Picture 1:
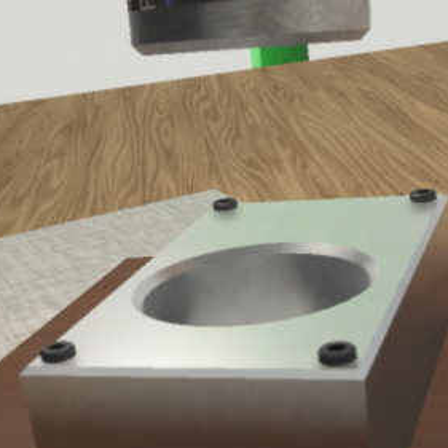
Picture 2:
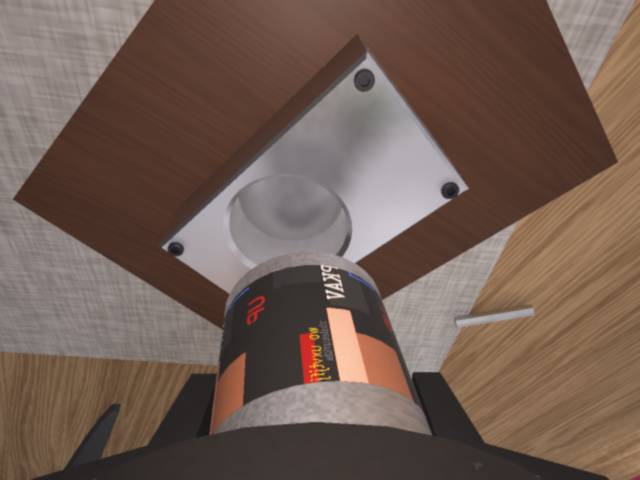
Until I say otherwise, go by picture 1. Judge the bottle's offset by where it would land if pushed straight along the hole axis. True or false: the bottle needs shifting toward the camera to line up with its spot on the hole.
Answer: True
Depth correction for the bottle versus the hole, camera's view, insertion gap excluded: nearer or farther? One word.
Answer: nearer
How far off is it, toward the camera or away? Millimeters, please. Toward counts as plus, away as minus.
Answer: -6 mm
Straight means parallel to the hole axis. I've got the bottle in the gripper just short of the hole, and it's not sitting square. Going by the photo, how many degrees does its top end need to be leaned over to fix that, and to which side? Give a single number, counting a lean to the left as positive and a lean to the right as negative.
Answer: 3°
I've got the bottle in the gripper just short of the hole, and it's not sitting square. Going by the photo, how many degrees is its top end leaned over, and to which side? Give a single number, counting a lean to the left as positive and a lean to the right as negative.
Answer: -3°
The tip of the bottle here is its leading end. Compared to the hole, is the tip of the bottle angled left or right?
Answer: Left.
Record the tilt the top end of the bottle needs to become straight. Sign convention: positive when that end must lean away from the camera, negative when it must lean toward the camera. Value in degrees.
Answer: -6°
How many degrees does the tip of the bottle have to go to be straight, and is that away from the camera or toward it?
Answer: 6°, away from the camera
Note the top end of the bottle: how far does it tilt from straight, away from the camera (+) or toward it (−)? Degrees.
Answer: 6°
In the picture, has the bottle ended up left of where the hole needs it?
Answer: No
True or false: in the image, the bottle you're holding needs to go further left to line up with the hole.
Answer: True
